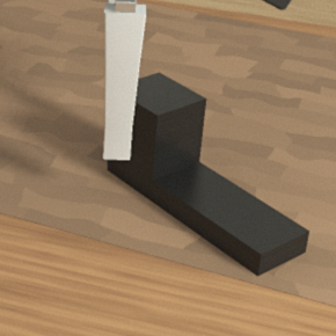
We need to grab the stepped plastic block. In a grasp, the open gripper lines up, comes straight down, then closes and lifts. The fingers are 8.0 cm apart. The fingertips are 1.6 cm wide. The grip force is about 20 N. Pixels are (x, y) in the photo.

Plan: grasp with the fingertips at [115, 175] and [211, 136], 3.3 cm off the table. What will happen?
It's held firmly, and lifts cleanly.
